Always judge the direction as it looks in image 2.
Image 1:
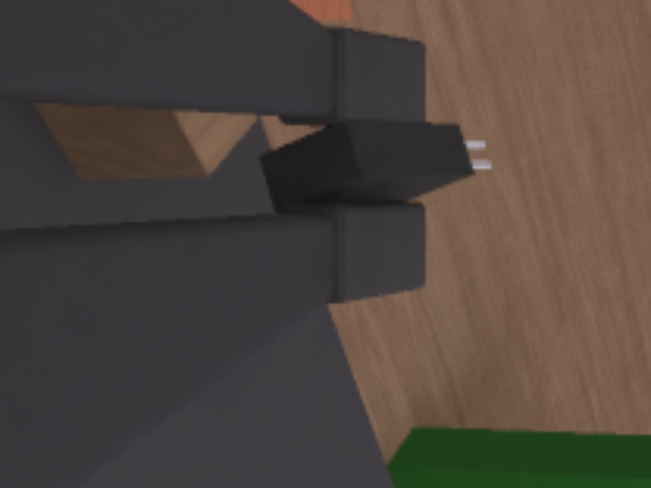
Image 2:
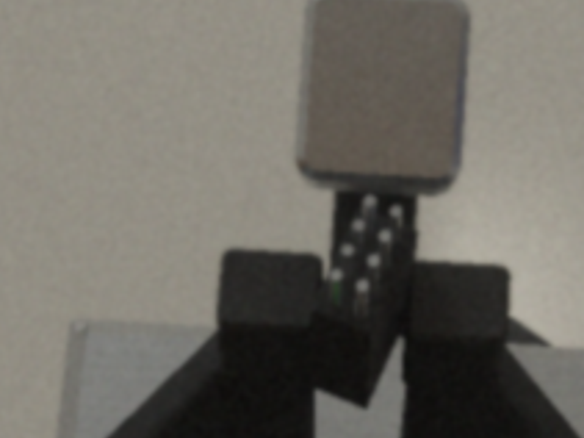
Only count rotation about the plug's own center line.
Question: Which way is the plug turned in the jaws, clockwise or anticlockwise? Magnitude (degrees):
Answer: clockwise, 19°
